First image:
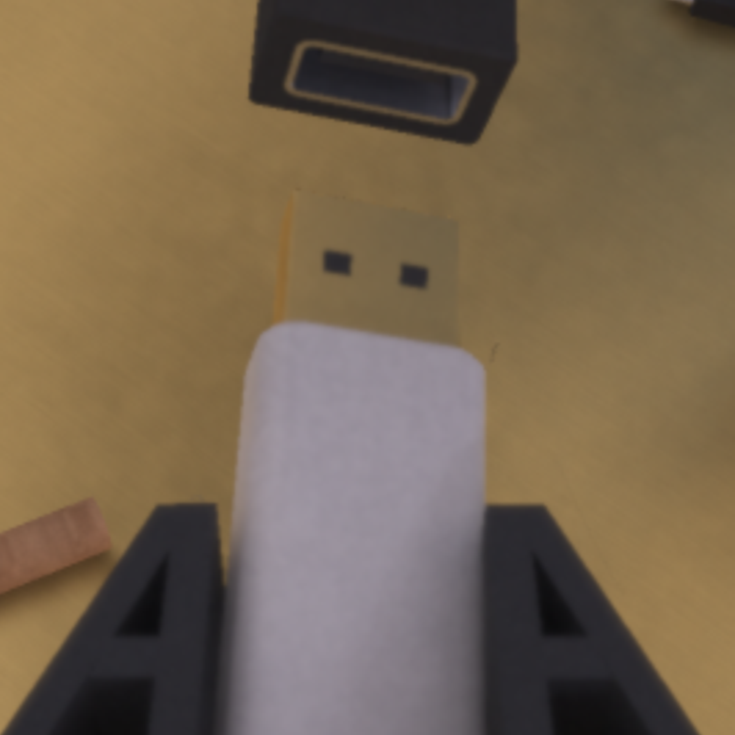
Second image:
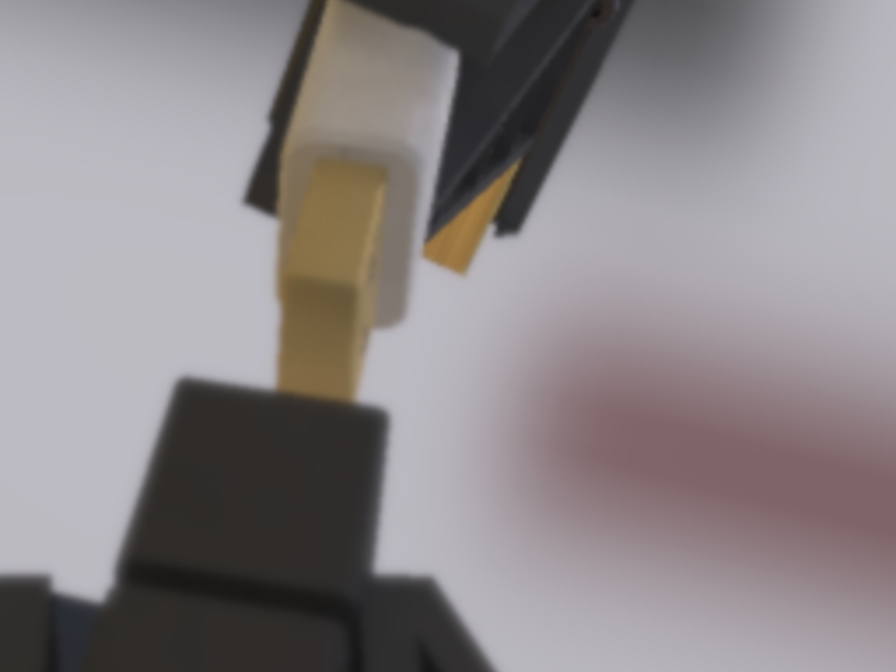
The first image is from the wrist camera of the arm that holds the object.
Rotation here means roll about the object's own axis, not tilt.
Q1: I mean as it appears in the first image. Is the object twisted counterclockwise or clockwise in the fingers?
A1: clockwise
